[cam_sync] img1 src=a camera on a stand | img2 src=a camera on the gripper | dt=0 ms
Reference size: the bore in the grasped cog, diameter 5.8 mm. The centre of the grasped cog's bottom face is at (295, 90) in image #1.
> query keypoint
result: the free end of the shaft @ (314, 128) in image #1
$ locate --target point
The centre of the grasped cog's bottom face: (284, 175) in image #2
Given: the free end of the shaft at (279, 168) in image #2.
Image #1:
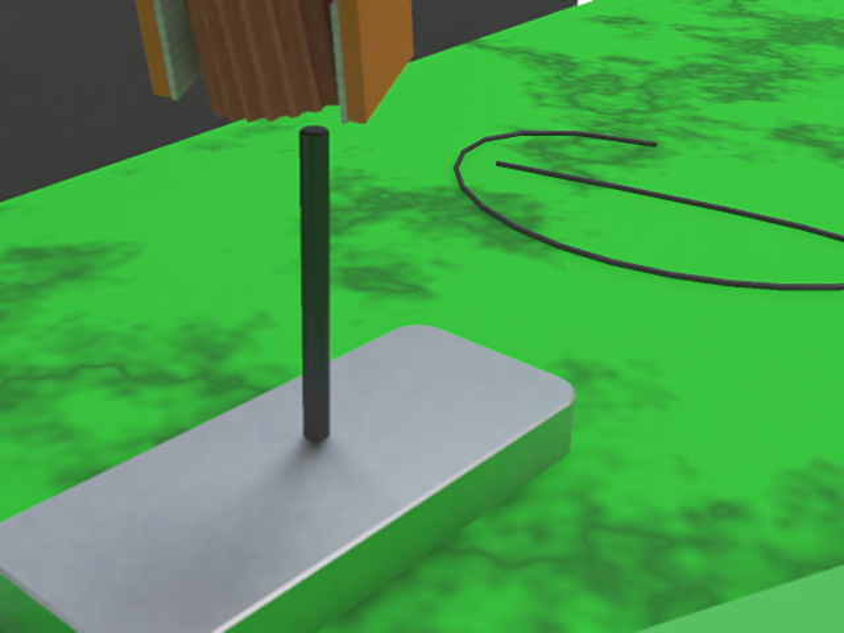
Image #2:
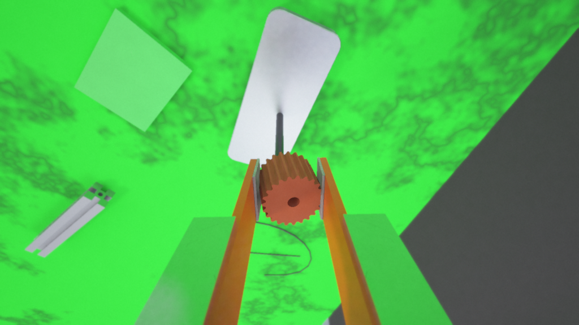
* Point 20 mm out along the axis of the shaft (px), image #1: (313, 13)
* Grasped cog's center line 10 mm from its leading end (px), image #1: (282, 33)
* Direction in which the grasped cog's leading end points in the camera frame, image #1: [0.17, 0.86, 0.47]
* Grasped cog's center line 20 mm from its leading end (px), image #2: (292, 199)
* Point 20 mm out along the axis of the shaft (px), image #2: (278, 194)
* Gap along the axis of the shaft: 6.6 mm
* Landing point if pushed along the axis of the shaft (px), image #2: (284, 167)
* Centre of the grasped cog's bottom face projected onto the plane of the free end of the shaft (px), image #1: (296, 127)
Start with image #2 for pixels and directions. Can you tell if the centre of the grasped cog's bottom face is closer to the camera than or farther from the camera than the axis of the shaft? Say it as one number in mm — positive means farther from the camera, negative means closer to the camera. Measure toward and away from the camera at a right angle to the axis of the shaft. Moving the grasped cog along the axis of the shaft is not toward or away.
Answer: -0.7
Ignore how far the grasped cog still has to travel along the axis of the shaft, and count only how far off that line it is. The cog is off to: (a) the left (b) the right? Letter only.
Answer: b
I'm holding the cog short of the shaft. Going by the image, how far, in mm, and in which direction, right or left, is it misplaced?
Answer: 3.2 mm, right
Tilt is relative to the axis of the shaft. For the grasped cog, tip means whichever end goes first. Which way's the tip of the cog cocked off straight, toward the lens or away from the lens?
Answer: Away
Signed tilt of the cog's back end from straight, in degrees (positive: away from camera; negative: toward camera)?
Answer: -6°
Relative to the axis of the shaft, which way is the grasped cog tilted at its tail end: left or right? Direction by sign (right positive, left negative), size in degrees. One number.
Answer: 10
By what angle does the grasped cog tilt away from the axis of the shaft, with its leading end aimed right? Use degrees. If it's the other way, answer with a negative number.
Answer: -10
